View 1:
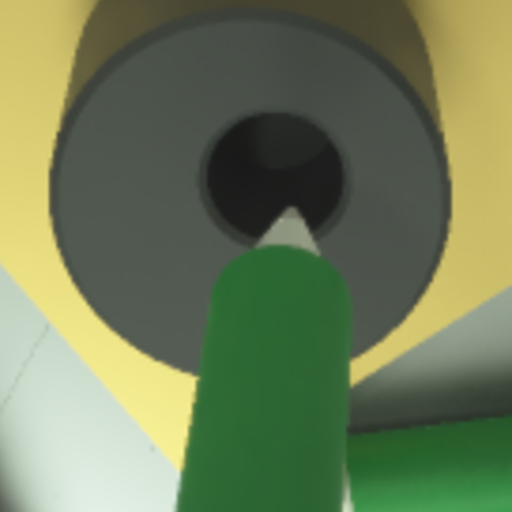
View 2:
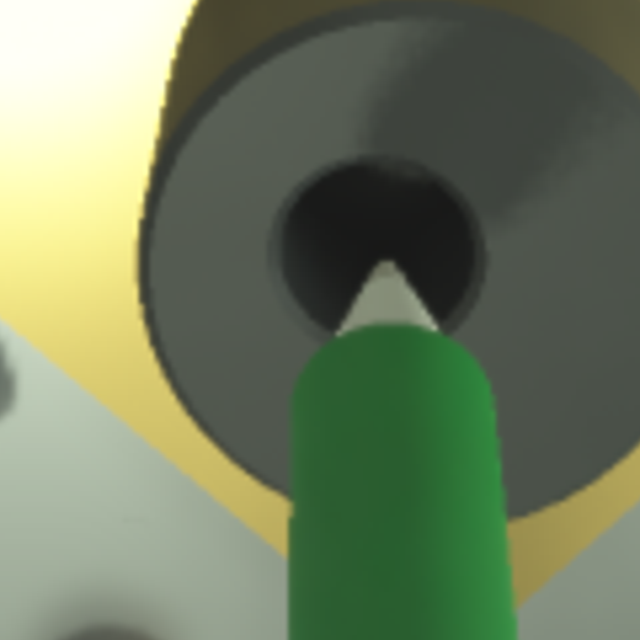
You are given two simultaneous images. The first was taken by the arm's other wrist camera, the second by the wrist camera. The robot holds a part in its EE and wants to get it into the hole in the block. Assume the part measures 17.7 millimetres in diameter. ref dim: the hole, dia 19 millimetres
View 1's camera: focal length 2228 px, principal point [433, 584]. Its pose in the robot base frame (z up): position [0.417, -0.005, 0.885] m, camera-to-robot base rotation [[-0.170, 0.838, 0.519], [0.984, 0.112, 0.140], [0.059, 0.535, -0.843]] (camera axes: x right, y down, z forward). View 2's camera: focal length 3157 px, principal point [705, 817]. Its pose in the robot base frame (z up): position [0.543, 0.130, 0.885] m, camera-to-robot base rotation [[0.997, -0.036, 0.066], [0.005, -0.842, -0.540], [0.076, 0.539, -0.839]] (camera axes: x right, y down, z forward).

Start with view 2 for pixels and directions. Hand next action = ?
Tilt the part's rear end 2.6° to the near side, pivoting on its leading end. Shift the part 0.8 mm left and 2.4 mm to the far side. Then guide it straight in.
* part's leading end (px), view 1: [291, 213]
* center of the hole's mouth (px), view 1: [275, 181]
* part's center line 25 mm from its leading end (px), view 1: [282, 296]
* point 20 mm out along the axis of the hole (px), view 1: [275, 240]
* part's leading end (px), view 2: [385, 269]
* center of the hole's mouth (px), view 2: [377, 259]
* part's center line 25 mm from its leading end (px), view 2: [391, 393]
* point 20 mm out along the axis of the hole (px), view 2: [374, 344]
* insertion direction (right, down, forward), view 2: [-0.08, -0.54, 0.84]
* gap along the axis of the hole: 8.2 mm
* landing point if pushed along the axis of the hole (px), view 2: [386, 236]
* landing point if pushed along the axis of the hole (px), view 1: [291, 190]
